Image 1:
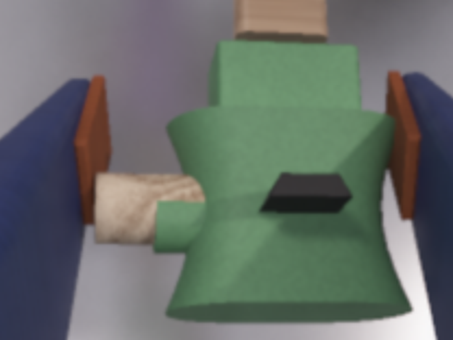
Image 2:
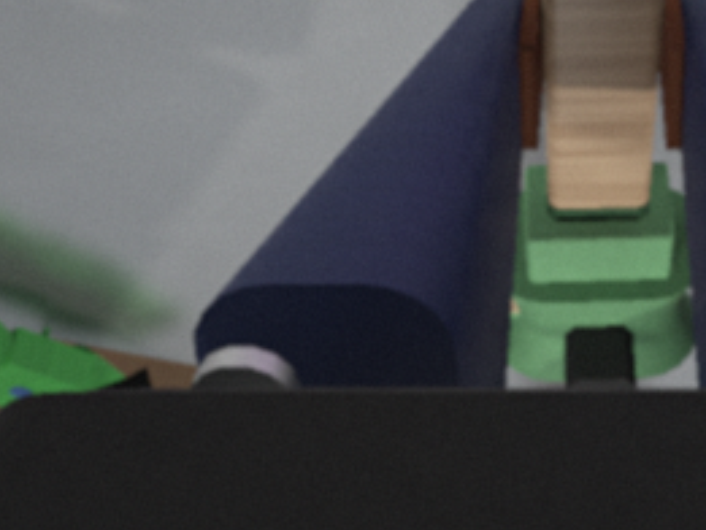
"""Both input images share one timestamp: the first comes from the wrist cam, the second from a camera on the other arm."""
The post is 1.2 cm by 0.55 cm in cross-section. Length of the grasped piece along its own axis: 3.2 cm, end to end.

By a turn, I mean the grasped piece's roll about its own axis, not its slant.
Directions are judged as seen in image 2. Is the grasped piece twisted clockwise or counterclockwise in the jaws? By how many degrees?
Counterclockwise, 9°
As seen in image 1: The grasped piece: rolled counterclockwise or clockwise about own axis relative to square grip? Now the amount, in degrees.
Clockwise, 9°
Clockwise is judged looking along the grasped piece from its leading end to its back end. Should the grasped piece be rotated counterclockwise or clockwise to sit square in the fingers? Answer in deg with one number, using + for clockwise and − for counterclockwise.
9
